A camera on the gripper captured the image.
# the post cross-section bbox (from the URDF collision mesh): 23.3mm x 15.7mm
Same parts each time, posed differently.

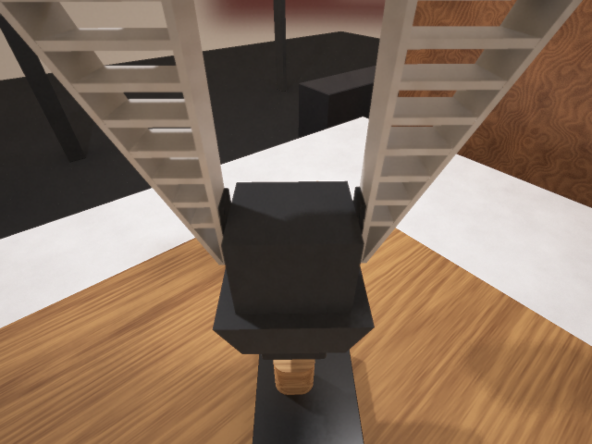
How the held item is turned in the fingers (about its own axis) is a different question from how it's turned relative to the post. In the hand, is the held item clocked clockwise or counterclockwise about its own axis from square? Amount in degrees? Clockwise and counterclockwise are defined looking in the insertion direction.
0 degrees

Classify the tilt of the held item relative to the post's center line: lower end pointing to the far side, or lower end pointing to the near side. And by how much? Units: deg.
0 degrees

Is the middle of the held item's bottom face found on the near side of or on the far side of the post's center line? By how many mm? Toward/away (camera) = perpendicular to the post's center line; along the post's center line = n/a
0.0 mm

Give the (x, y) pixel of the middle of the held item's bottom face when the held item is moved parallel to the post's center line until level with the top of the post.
(294, 358)

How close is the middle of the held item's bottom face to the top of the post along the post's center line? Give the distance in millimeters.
21.4 mm

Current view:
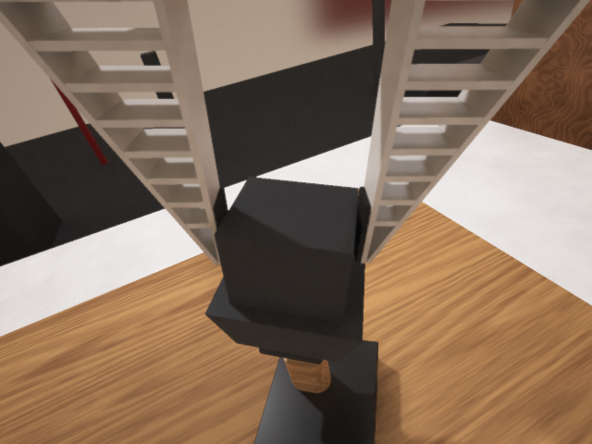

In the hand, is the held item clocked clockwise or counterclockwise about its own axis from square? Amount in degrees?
Clockwise, 12 degrees

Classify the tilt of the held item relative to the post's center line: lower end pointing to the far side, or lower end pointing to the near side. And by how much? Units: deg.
Far side, 5 degrees

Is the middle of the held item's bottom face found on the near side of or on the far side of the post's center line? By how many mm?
Far side, 1.3 mm

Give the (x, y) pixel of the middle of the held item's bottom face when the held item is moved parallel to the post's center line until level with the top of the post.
(298, 351)

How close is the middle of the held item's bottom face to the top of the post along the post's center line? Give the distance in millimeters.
13.2 mm

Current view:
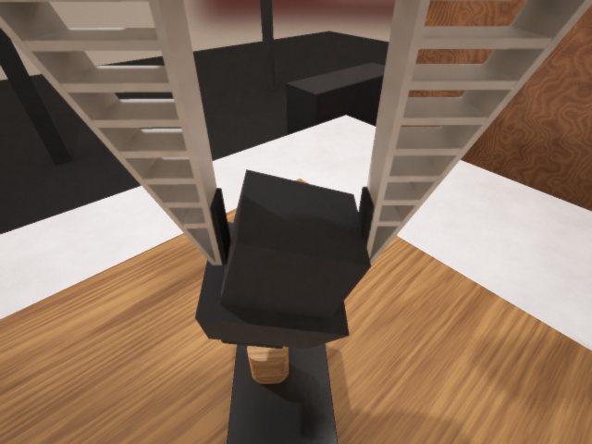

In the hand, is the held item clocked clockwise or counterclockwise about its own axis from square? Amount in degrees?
Counterclockwise, 1 degree

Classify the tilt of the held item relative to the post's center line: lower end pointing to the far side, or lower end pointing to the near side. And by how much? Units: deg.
Far side, 9 degrees

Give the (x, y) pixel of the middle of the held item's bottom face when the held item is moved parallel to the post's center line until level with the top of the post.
(258, 349)

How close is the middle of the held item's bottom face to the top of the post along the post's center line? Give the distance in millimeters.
25.5 mm

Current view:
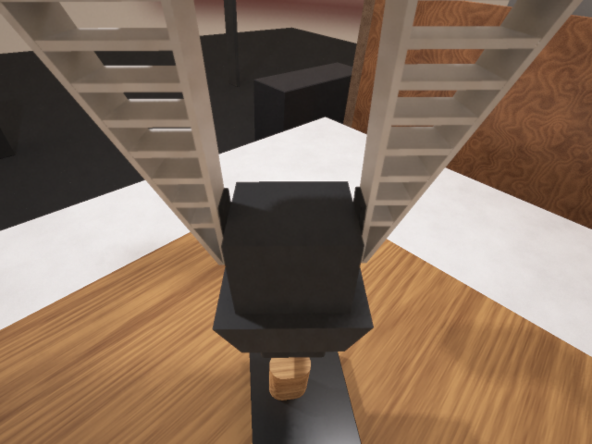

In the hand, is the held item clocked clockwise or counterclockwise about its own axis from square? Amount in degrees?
0 degrees

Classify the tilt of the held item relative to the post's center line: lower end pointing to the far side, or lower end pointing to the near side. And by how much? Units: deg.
Far side, 1 degree

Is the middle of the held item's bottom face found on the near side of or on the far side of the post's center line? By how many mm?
Far side, 2.3 mm

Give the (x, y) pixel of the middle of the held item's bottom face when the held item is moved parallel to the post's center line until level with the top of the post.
(290, 360)

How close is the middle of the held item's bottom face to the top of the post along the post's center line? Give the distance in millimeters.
26.4 mm

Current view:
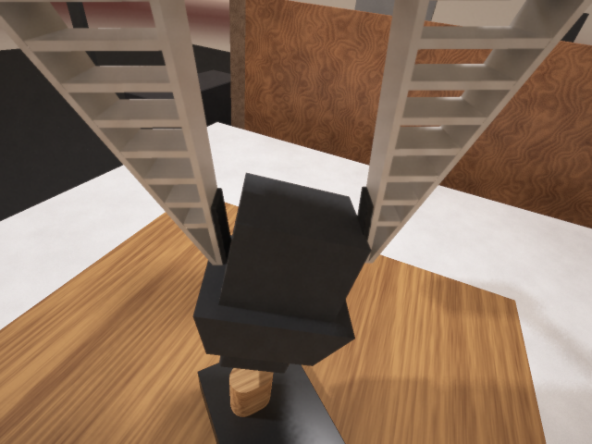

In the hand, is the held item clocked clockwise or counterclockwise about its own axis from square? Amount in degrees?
Counterclockwise, 2 degrees

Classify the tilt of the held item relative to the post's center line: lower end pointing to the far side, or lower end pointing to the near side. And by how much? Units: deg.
Near side, 3 degrees

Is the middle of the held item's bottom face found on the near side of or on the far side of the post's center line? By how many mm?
Far side, 2.0 mm

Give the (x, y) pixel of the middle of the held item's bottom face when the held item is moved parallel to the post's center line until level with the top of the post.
(253, 370)

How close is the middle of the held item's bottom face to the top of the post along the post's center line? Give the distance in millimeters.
21.7 mm

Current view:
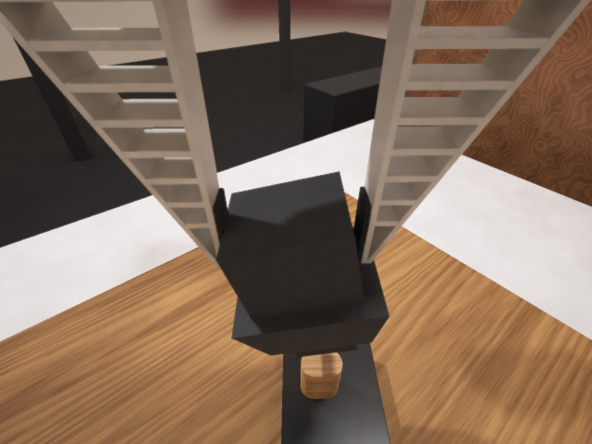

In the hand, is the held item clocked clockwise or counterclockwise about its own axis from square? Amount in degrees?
0 degrees

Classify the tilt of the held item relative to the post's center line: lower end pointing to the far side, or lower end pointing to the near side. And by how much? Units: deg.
Far side, 4 degrees

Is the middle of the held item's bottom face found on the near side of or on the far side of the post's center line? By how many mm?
Far side, 2.8 mm

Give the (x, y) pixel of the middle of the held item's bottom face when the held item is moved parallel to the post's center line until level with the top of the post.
(321, 357)

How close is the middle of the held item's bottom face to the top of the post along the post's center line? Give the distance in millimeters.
27.2 mm

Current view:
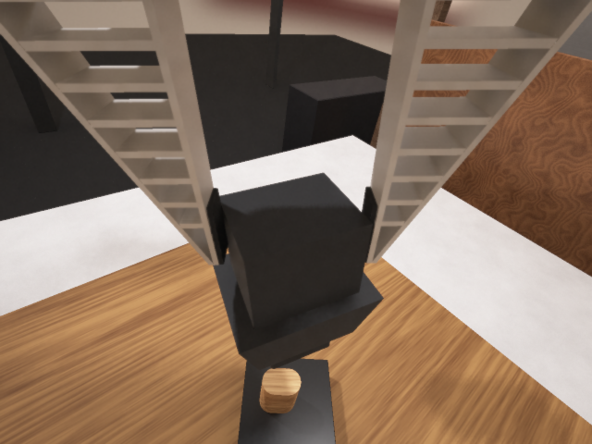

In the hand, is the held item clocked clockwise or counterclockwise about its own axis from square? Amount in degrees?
Counterclockwise, 22 degrees

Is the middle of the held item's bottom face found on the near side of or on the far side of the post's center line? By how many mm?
Far side, 2.2 mm

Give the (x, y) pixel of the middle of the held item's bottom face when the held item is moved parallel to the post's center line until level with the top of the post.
(283, 377)

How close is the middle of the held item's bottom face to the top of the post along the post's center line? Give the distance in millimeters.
46.9 mm

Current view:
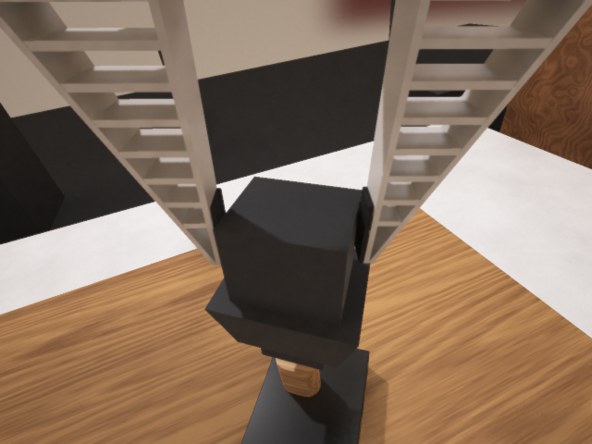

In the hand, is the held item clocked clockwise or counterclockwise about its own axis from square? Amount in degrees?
Clockwise, 17 degrees

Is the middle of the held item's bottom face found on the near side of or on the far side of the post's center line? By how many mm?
Near side, 2.2 mm

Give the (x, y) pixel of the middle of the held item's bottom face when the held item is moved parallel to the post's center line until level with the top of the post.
(301, 360)

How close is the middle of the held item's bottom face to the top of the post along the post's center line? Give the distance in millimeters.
19.2 mm
